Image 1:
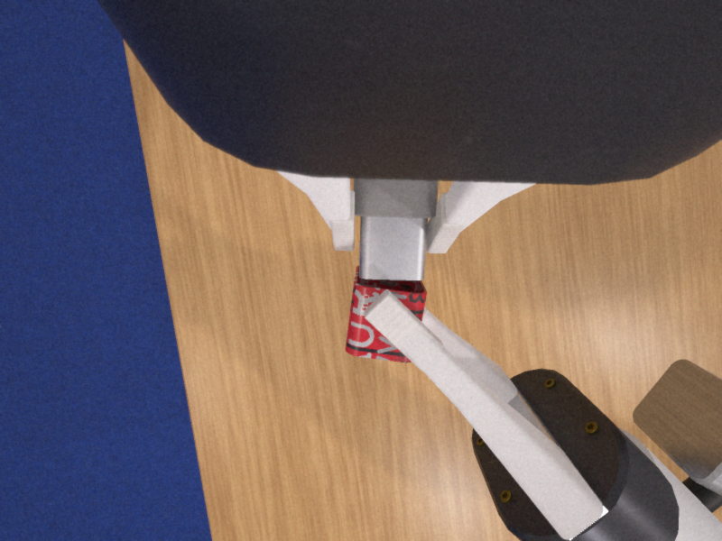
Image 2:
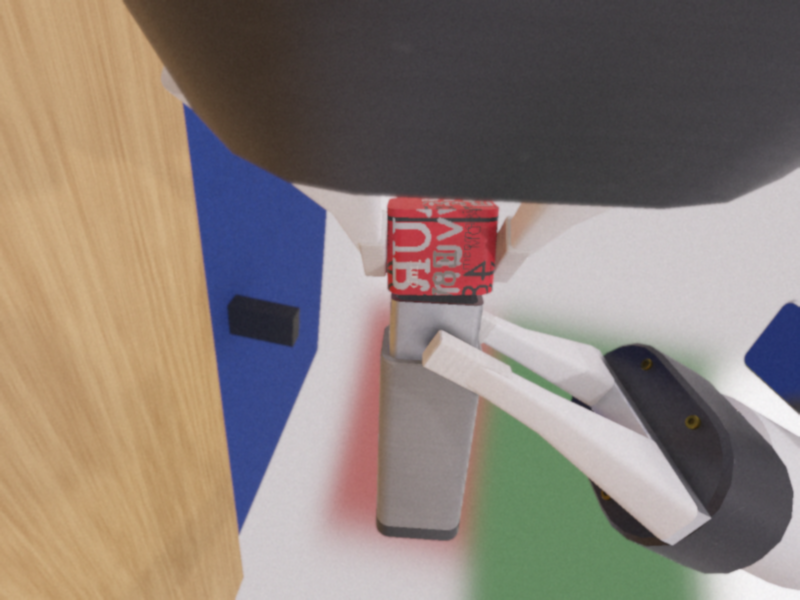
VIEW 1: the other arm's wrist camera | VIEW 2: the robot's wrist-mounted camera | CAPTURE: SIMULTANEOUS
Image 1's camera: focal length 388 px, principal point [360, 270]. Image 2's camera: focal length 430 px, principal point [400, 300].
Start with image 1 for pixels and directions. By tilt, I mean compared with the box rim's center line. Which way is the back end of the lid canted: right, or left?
It's canted left.
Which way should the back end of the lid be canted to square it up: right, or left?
It should be canted right.
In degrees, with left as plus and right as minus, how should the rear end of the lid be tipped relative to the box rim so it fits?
-6°
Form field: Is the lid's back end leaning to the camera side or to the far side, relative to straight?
The back end leans 2° to the far side.
